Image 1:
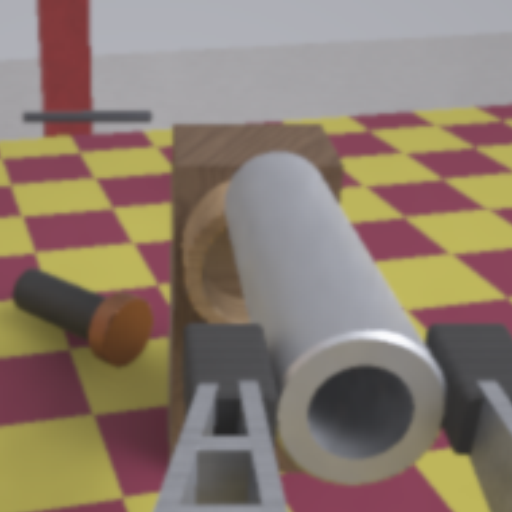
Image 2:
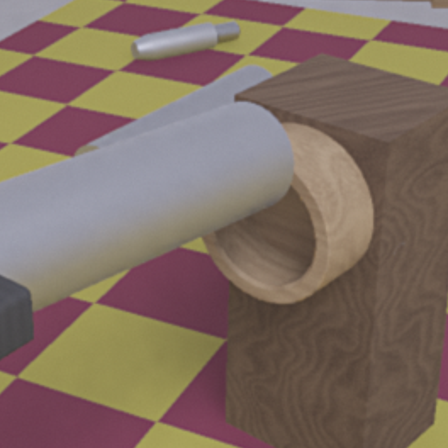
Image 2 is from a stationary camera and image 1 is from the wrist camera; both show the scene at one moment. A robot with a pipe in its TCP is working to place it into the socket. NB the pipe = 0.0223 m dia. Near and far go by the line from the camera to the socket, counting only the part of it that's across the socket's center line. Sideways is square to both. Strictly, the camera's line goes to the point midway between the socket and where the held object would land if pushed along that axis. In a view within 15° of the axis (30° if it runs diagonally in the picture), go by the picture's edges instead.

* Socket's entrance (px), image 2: (258, 226)
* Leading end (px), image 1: (275, 203)
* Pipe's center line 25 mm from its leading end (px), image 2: (168, 186)
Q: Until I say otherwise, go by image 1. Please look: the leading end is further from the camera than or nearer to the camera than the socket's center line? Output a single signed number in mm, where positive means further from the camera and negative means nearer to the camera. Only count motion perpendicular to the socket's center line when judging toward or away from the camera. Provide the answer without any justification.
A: -18.0
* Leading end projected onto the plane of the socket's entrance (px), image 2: (266, 146)
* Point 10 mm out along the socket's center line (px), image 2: (229, 244)
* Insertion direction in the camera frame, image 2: [0.68, -0.32, 0.66]
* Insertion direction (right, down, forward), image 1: [0.00, -0.51, 0.86]
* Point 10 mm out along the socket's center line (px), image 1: (266, 291)
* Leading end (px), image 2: (248, 155)
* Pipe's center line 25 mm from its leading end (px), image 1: (290, 239)
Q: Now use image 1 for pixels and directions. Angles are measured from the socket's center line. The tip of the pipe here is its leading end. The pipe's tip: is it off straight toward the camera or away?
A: Away, by 4.8°.
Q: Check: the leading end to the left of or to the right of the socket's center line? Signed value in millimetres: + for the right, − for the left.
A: 7.1
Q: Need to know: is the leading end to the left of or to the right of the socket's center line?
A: Right
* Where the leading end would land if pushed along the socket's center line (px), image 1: (272, 193)
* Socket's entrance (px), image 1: (261, 272)
